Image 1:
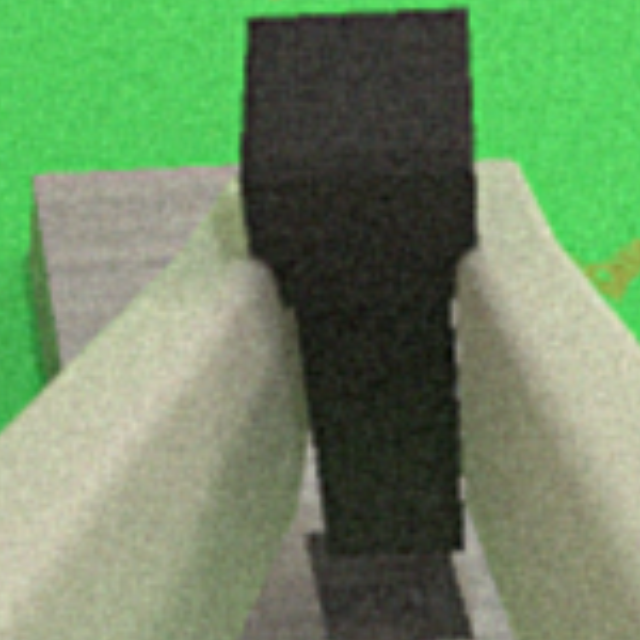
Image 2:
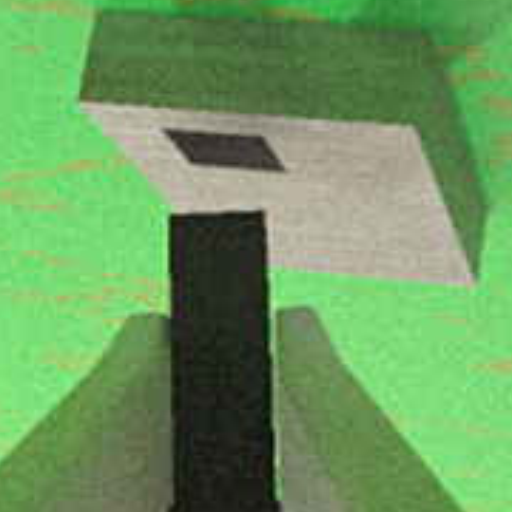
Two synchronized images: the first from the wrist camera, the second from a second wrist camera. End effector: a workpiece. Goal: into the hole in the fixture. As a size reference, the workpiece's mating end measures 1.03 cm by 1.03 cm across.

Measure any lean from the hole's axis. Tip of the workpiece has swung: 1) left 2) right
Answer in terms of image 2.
1
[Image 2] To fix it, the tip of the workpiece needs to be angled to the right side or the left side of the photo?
It needs to be angled to the right side.
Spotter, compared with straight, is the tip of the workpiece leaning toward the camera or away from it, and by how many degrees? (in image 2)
Away from the camera, 3.7°
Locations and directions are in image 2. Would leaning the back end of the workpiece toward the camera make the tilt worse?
Yes
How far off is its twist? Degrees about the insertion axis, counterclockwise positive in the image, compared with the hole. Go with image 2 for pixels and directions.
-11.8
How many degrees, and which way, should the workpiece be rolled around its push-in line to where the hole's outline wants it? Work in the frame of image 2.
11.8° counterclockwise.
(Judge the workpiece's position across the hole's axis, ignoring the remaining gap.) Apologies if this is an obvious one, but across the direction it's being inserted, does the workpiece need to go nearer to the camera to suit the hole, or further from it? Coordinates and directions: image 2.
nearer
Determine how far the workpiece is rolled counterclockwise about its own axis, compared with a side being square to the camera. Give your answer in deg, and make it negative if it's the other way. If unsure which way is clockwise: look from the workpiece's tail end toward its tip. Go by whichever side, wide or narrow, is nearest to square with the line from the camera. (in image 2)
2.7
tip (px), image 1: x=396, y=499
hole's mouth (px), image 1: x=388, y=585
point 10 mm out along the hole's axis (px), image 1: x=407, y=507
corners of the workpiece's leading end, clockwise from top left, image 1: x=329, y=447, x=462, y=442, x=465, y=554, x=327, y=559
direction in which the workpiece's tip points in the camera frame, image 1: [0.03, 0.68, 0.73]
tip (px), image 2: x=219, y=226
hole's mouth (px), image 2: x=225, y=151
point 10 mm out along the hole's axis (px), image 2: x=209, y=239
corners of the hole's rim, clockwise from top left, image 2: x=160, y=128, x=263, y=136, x=287, y=173, x=190, y=165
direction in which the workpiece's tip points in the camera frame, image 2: [-0.04, -0.96, 0.27]
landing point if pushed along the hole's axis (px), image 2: x=231, y=158
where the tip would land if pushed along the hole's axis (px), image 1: x=381, y=560
